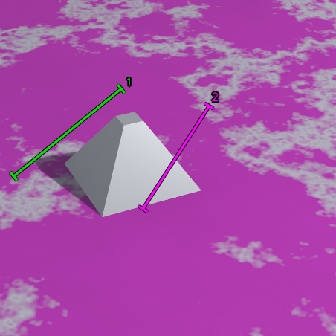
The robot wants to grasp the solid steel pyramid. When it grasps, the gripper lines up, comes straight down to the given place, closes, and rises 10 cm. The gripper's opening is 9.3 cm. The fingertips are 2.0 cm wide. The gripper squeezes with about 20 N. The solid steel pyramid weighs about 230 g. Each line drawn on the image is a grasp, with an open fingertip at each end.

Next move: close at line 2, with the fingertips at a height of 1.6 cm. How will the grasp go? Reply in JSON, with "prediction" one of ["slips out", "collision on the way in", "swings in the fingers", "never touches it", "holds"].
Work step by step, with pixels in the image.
Open fingertips: (142, 208) and (209, 105)
Way in: clear.
The fingers overlap it by 0.7 cm from their tips.
They meet a corner or a slope.
That's too steep for friction to hold.
Answer: {"prediction": "slips out"}
